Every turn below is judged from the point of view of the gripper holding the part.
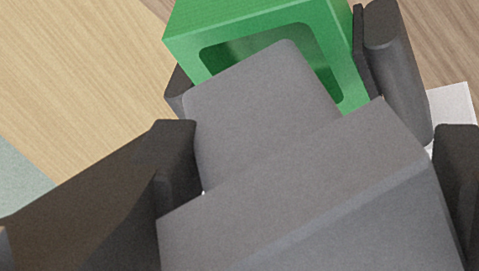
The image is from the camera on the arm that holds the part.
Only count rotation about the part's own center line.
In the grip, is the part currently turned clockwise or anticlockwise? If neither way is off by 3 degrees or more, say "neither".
anticlockwise

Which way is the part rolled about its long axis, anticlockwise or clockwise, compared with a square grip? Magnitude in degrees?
22 degrees anticlockwise
